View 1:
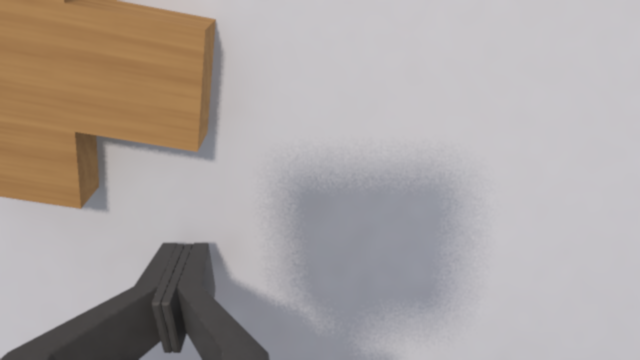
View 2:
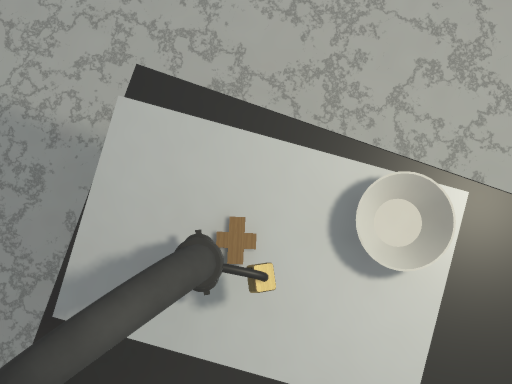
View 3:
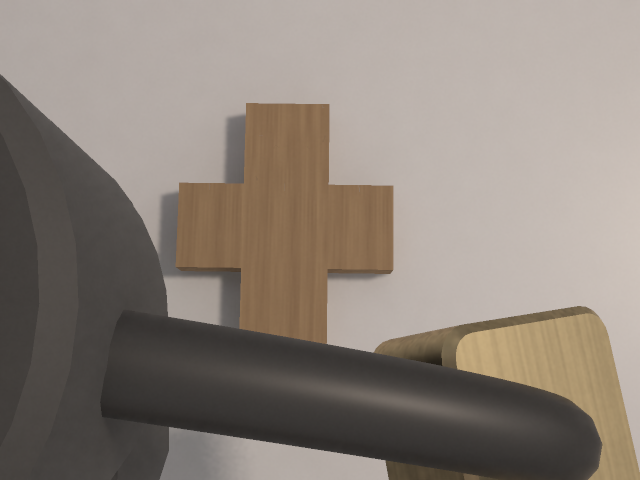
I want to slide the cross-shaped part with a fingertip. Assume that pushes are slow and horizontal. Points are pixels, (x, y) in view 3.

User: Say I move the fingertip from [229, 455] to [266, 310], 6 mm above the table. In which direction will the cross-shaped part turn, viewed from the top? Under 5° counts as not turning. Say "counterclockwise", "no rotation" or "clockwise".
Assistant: no rotation
